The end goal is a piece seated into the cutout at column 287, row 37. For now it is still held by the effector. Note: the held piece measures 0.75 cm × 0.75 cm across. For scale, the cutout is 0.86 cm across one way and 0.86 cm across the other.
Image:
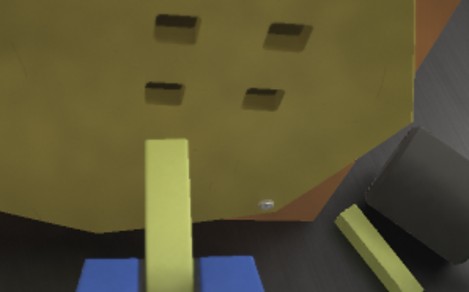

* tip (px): [166, 150]
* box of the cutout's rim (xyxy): [261, 22, 314, 52]
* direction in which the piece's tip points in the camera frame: [-0.01, -0.76, 0.65]
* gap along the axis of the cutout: 21.2 mm
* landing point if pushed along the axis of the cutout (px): [166, 58]

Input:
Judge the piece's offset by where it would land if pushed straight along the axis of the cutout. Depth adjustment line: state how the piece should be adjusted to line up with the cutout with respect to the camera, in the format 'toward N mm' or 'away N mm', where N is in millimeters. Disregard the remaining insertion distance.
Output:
toward 3.6 mm

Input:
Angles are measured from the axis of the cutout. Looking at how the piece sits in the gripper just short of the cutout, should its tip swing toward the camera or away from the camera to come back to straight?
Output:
Its tip should swing 4° toward the camera.

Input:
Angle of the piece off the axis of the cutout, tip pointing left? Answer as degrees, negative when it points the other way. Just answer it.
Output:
1

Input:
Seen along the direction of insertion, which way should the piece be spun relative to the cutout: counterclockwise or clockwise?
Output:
It should be spun clockwise.

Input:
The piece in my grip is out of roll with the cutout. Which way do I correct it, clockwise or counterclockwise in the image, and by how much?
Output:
Clockwise, by 7°.

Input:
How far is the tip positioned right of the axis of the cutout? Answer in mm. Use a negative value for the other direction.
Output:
-24.2

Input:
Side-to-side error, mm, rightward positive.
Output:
-24.2 mm
